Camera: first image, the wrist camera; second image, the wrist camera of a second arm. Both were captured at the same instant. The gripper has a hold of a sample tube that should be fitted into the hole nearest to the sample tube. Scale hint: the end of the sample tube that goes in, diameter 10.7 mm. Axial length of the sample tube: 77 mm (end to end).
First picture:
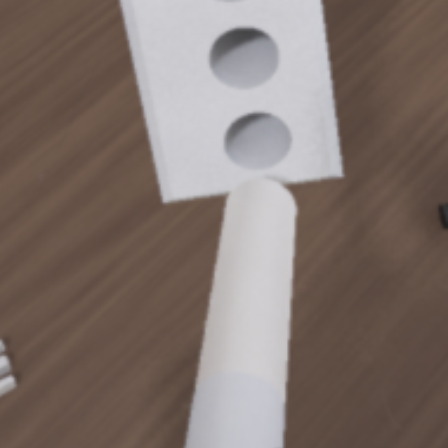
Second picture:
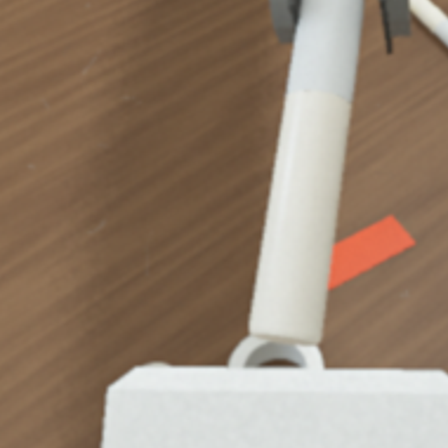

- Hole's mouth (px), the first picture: [257, 141]
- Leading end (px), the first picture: [261, 204]
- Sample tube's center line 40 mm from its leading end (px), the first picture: [236, 422]
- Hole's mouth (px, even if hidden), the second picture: [277, 415]
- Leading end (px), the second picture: [284, 340]
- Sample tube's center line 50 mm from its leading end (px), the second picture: [328, 36]
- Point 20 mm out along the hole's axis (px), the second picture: [279, 269]
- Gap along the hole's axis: 11 mm
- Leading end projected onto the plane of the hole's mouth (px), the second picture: [282, 417]
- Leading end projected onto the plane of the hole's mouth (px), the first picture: [257, 163]
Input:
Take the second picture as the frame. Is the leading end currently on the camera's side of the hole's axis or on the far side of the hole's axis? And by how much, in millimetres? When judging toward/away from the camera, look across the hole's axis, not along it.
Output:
Far side, 4 mm
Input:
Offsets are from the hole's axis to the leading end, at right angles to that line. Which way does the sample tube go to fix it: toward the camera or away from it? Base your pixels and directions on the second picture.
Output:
Toward the camera, 4 mm.
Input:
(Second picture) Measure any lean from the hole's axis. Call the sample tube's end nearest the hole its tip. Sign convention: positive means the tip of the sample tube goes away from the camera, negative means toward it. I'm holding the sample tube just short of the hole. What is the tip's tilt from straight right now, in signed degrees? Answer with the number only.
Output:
2
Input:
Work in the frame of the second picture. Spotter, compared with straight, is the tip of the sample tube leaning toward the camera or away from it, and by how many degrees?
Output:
Away from the camera, 2°
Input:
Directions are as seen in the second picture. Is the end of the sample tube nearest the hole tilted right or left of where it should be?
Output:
left
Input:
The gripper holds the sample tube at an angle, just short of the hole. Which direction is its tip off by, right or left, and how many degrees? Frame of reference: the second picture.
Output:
Left, 8 degrees
